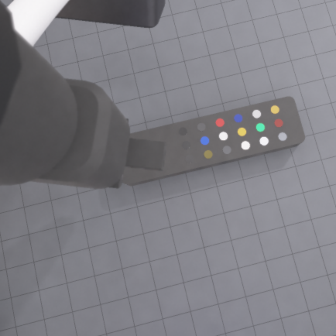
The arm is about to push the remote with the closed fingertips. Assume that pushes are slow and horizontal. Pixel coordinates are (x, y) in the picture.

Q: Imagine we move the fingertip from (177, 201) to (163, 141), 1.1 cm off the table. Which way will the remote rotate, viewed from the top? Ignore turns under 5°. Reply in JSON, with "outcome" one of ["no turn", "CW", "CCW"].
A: {"outcome": "CW"}
